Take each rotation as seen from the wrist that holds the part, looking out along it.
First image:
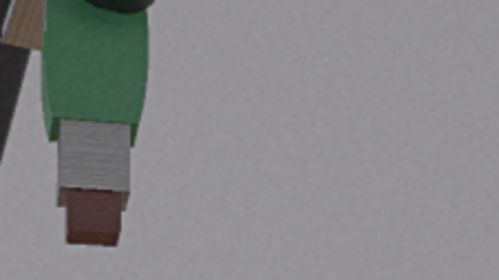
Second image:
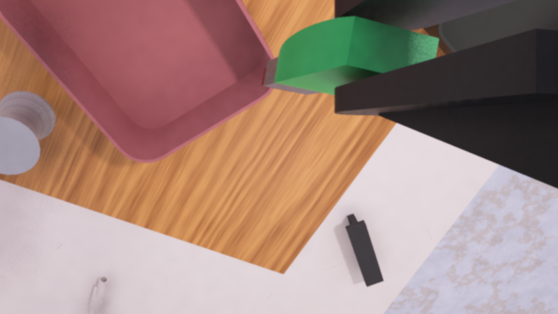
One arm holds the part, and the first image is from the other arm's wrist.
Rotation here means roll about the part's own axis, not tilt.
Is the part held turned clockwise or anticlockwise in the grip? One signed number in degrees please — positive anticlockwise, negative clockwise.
-9.5
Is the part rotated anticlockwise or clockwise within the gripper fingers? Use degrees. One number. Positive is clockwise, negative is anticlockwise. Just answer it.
9.5
